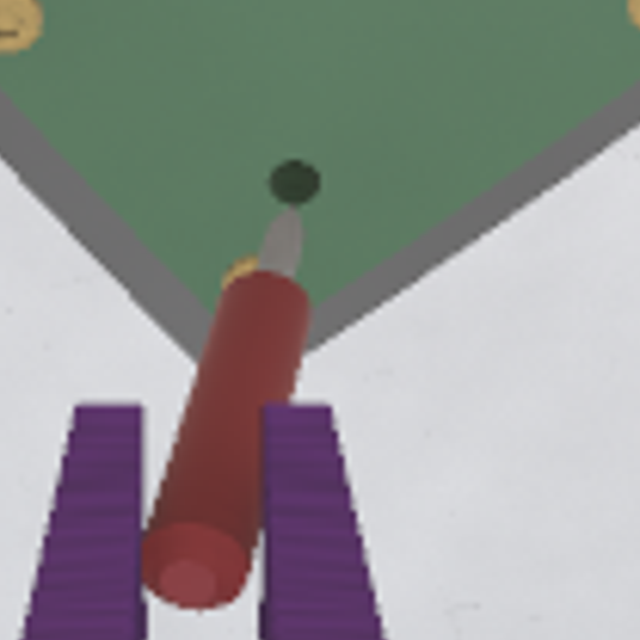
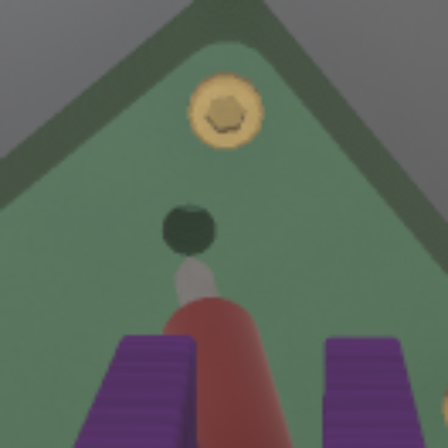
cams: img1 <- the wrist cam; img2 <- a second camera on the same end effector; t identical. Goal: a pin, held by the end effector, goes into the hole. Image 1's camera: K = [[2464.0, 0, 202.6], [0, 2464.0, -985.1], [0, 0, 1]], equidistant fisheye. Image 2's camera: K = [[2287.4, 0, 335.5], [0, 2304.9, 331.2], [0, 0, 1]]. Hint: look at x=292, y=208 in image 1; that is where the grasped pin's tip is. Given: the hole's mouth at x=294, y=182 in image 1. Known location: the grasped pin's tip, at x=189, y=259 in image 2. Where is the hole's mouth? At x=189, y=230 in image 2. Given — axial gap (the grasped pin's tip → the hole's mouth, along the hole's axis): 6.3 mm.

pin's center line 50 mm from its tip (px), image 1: x=211, y=503
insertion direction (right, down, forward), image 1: [0.04, 0.01, 1.00]
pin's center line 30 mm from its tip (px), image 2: x=223, y=396
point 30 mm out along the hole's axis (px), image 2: x=179, y=356
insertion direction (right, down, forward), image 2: [-0.04, -0.36, 0.93]
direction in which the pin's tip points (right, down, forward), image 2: [-0.14, -0.37, 0.92]
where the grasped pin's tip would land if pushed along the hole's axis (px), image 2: x=190, y=235
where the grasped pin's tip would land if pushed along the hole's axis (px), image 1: x=293, y=177
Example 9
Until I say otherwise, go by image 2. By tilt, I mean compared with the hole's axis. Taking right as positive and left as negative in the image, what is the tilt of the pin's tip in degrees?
-6°
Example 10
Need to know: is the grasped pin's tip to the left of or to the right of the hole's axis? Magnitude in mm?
0 mm
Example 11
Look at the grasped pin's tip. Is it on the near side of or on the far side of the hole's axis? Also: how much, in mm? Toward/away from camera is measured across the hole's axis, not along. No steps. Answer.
far side, 1 mm
